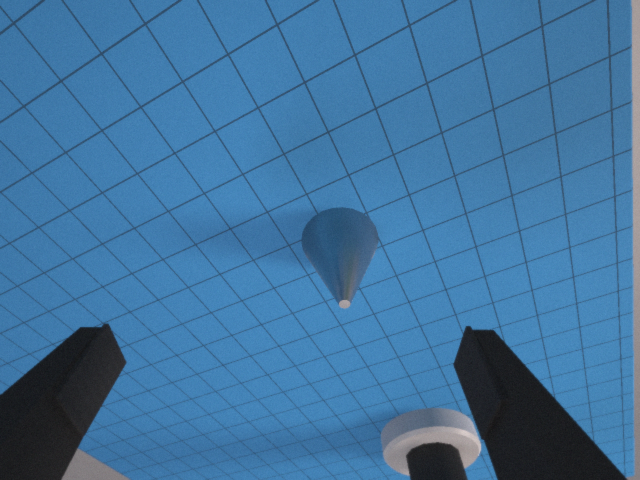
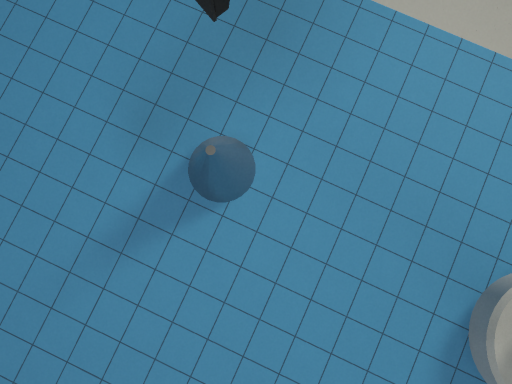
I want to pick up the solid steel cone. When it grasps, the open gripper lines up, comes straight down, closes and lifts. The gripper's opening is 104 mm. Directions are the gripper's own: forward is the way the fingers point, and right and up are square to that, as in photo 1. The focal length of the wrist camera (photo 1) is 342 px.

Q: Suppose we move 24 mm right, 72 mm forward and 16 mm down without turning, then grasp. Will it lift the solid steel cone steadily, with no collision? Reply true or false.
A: false

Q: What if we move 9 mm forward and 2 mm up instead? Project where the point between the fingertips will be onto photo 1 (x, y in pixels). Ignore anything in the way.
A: (290, 316)

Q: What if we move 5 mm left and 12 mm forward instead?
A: (275, 315)
